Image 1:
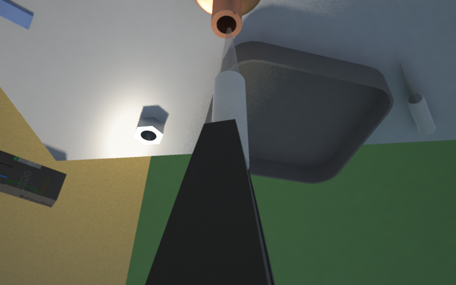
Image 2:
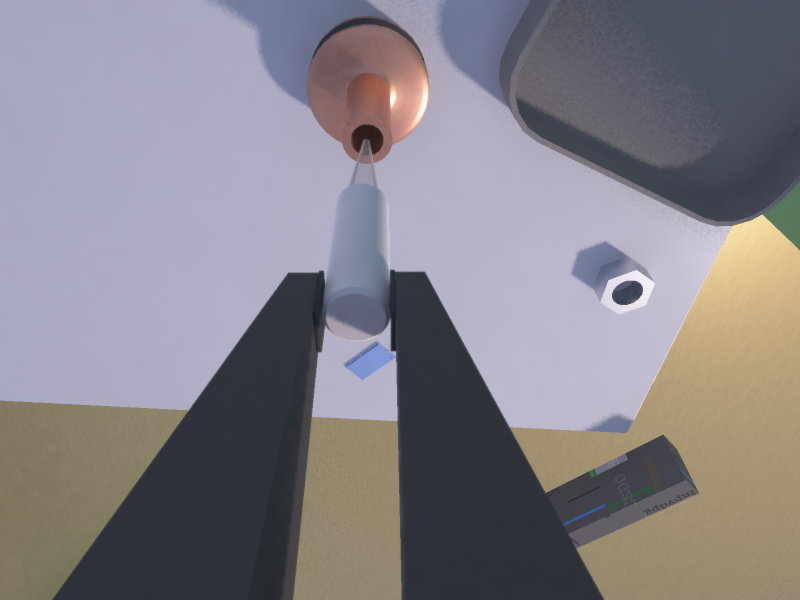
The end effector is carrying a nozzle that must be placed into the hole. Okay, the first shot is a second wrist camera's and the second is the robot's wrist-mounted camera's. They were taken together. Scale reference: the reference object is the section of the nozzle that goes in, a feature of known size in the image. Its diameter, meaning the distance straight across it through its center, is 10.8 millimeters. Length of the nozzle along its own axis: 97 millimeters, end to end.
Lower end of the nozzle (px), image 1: (229, 29)
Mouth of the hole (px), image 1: (226, 24)
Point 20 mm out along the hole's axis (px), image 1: (226, 45)
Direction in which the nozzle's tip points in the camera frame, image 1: [0.00, -0.74, 0.67]
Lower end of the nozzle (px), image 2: (366, 141)
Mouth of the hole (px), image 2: (367, 140)
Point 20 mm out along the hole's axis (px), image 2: (366, 164)
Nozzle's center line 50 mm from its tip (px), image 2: (362, 211)
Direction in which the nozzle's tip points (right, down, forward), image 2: [-0.02, -0.59, 0.81]
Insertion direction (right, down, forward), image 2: [-0.03, -0.60, 0.80]
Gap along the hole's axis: 5.3 mm
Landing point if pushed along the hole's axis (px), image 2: (366, 135)
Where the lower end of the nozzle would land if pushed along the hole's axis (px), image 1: (229, 24)
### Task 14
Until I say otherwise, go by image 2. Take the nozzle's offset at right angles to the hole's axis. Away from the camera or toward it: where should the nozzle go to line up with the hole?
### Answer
Away from it
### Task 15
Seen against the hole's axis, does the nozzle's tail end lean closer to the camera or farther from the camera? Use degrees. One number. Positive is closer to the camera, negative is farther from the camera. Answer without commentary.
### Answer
1
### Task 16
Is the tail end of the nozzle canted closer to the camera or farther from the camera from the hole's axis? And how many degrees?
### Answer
Closer, 1 degree
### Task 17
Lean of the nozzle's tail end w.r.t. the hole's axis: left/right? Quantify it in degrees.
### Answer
Left, 1 degree
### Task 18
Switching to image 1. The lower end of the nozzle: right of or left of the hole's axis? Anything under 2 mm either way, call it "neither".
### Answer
neither
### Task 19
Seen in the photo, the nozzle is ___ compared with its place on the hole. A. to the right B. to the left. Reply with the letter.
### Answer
A
